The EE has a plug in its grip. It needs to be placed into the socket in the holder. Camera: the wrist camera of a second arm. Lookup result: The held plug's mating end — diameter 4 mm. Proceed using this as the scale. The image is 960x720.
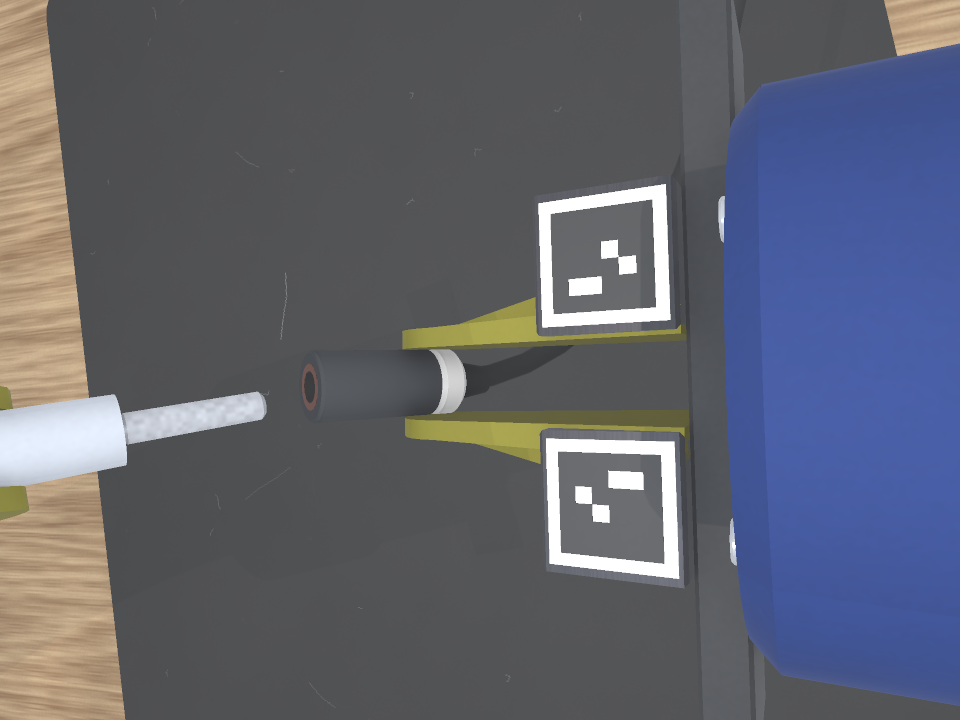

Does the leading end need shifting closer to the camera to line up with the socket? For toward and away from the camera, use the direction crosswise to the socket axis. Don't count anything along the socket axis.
yes
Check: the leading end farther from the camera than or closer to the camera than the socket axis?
farther
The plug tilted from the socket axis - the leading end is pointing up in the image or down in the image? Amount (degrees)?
6.6 degrees up
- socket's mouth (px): [309, 387]
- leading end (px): [263, 404]
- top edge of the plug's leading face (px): [261, 395]
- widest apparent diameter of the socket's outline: 32 px
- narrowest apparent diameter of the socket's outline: 11 px
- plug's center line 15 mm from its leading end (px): [146, 425]
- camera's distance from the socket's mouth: 9.4 cm
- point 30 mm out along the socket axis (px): [58, 398]
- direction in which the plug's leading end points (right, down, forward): [0.80, -0.13, 0.59]
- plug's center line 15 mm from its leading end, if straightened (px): [144, 411]
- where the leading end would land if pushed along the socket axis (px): [304, 402]
